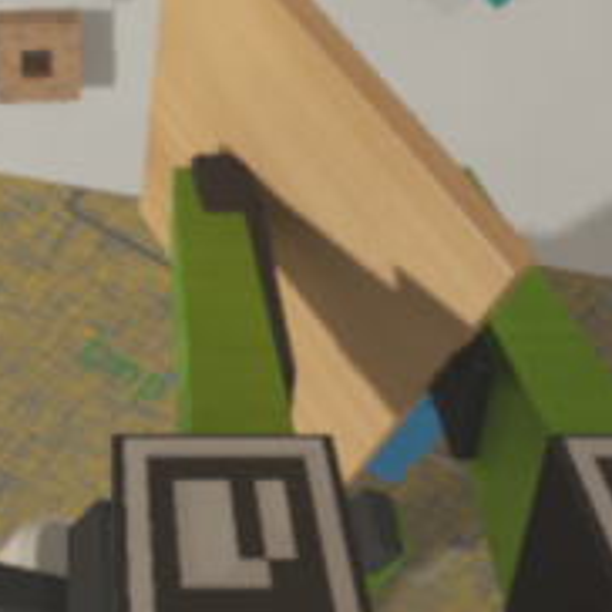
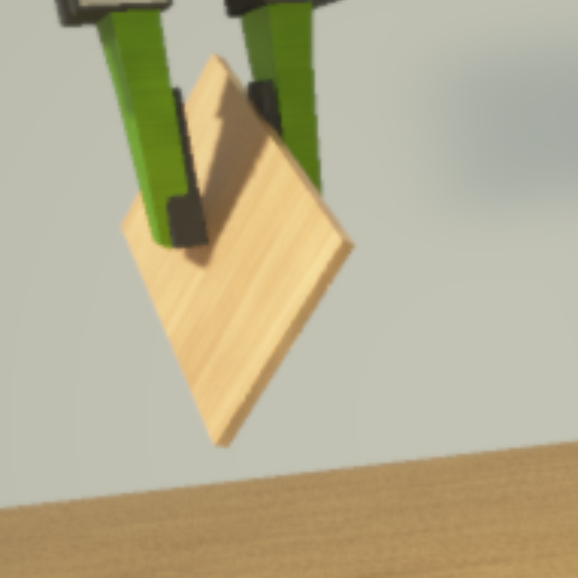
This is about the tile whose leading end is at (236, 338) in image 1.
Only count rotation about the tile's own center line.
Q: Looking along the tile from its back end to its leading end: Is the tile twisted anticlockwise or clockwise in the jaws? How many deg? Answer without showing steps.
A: 31° anticlockwise
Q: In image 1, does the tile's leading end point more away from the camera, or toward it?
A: Away
